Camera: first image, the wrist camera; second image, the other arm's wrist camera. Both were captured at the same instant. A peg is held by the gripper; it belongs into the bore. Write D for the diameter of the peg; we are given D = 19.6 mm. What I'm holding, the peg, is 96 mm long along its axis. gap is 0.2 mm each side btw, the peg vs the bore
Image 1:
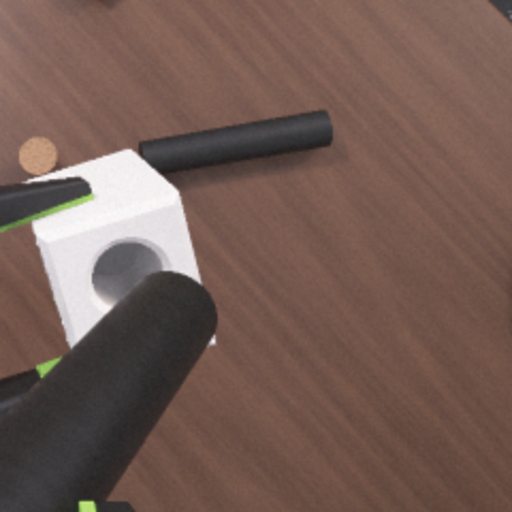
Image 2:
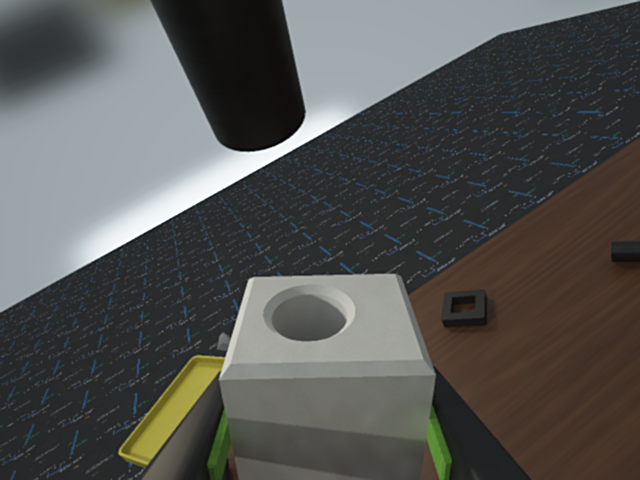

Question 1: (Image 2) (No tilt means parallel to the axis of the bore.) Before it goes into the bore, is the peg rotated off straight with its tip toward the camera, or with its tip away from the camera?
It's rotated with its tip away from the camera.
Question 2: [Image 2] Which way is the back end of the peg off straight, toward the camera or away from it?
Toward the camera, by 28°.
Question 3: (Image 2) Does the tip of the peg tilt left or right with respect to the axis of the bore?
right
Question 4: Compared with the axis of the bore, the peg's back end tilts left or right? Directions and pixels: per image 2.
left
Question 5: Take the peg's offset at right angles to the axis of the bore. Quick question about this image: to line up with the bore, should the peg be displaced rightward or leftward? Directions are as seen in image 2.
It should be displaced rightward.
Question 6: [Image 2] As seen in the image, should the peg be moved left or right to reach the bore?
Right
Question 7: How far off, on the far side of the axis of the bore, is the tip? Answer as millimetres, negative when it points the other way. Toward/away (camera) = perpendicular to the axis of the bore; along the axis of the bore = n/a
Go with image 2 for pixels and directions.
+2
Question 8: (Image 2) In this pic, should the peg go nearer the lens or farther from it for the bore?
Nearer
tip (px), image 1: [171, 314]
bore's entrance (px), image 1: [129, 278]
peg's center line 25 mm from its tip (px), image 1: [134, 359]
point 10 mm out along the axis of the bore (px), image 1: [136, 291]
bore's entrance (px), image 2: [309, 309]
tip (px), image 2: [259, 118]
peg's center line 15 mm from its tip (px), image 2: [235, 49]
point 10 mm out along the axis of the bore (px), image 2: [307, 277]
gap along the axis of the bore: 48 mm
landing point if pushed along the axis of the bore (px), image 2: [277, 307]
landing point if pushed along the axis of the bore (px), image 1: [127, 248]
